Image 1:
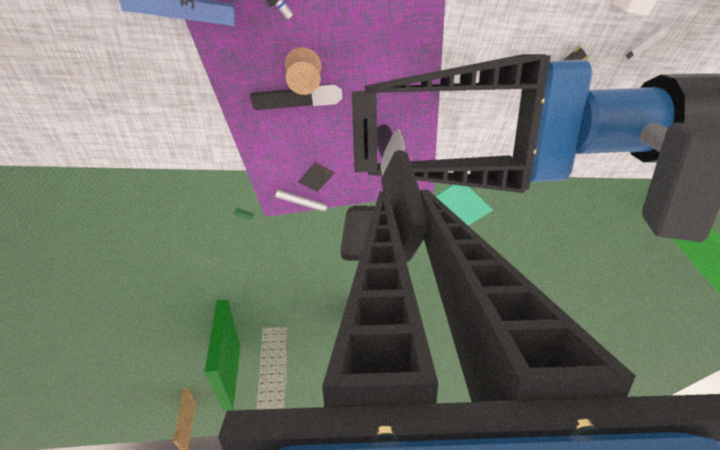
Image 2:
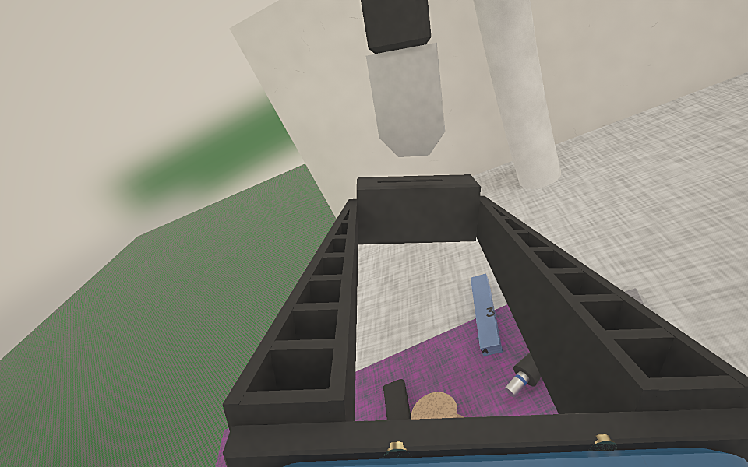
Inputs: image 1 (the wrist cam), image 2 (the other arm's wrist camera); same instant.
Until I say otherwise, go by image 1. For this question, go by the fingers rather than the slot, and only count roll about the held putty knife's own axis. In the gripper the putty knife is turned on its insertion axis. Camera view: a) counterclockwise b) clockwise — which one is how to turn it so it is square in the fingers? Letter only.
a

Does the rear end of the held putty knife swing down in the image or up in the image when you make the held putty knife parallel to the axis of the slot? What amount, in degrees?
up, 8°

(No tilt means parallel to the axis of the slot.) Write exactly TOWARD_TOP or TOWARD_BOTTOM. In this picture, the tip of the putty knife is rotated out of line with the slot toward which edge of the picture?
TOWARD_TOP

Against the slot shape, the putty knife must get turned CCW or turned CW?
CCW

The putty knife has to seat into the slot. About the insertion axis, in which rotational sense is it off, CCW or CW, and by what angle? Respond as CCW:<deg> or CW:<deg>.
CW:24

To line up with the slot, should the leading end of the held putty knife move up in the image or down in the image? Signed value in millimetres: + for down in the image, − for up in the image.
0.3

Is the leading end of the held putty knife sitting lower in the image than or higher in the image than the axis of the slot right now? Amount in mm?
higher, 0.3 mm

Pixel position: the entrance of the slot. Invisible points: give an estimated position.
(365, 139)

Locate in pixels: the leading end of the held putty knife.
(388, 143)

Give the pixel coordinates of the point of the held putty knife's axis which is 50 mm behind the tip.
(396, 177)

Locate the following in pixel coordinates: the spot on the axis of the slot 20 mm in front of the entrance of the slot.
(367, 146)

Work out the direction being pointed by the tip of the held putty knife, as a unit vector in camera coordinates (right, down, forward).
[-0.02, -0.54, 0.84]

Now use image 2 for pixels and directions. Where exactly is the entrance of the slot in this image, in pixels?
(409, 180)

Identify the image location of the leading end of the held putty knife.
(413, 156)

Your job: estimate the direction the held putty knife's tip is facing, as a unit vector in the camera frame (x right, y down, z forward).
[0.16, 0.90, 0.41]

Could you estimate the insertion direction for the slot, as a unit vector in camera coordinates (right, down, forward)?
[0.02, 0.90, 0.43]

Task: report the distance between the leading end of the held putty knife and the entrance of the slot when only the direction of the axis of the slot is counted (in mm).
13.9 mm

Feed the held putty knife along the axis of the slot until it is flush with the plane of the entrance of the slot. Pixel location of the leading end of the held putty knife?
(413, 191)

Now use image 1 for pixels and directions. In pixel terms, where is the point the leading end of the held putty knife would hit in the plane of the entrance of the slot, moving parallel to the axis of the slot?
(386, 138)
